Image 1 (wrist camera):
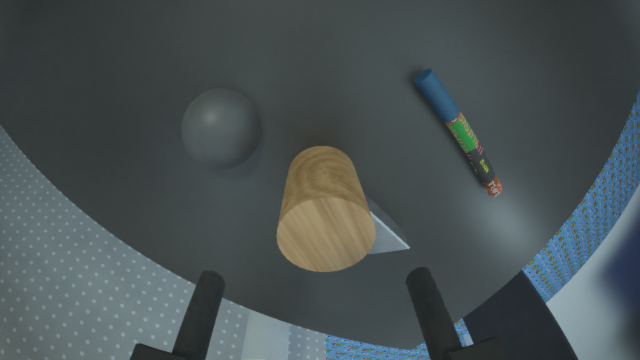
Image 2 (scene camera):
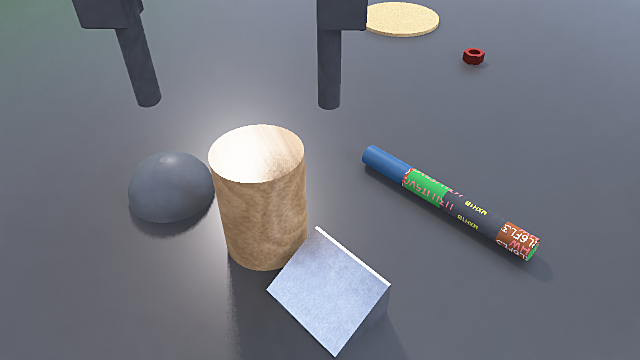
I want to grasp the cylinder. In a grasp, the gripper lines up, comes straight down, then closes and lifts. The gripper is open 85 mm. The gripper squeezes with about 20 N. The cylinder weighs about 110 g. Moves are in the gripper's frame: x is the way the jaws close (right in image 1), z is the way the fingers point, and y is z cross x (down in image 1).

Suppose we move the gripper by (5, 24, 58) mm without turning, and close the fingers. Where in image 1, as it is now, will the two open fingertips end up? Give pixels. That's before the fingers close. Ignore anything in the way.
(261, 239) and (381, 236)

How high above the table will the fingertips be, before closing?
49 mm

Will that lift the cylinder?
No
